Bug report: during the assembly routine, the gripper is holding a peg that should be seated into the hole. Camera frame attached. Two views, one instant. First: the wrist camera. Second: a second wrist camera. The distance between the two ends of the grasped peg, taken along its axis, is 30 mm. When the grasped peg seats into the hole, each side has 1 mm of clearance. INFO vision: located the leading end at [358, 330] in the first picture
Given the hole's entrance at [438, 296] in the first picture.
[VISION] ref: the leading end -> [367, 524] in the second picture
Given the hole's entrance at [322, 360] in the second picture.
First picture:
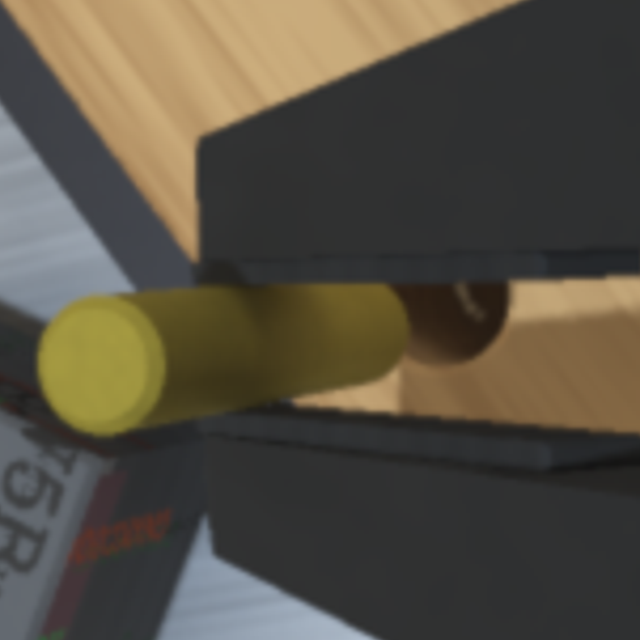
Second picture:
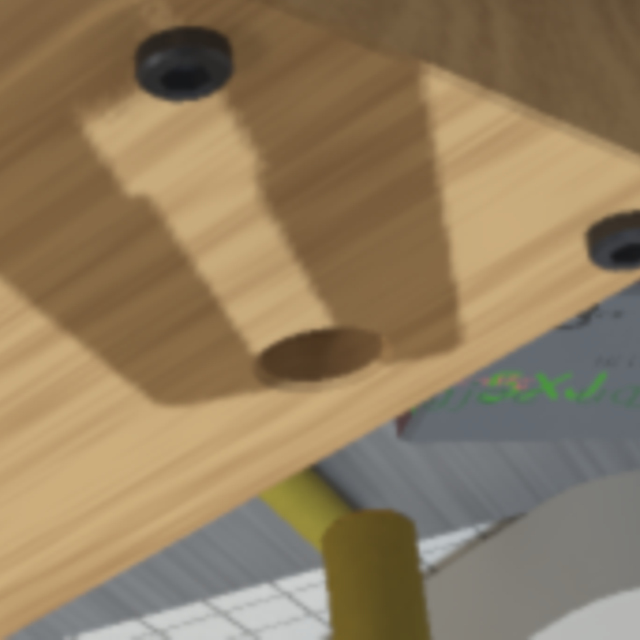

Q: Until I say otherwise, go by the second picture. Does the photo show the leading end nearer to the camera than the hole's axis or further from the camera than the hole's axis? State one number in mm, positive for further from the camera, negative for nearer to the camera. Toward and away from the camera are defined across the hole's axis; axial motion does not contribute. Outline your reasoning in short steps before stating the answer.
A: The second picture: leading end at [367, 524], hole at [322, 360]
The first picture: leading end at [358, 330], hole at [438, 296]
Let g be the gap along the axis, d the offset away from the second picture's camera, and s the offset to the right in the second picture
s ≈ 1.4 mm
In the second picture it looks 9.0 mm out along the axis: 0.9 g + 0.43 d = 9.0
In the first picture it looks 3.9 mm out along the axis: 0.31 g + 0.94 d + 0.18 s = 3.9
Solving: g = 9.7 mm, d = 0.7 mm
Final answer: +0.7
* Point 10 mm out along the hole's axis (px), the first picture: [374, 303]
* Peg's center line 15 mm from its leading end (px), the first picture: [242, 345]
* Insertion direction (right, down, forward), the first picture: [0.44, -0.10, 0.89]
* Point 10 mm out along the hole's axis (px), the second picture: [343, 531]
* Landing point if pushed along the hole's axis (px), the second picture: [346, 363]
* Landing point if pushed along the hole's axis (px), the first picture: [421, 321]
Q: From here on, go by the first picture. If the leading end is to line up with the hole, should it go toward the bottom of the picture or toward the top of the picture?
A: Up
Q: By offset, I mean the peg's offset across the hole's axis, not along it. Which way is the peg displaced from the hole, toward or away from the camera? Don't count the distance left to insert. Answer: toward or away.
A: away
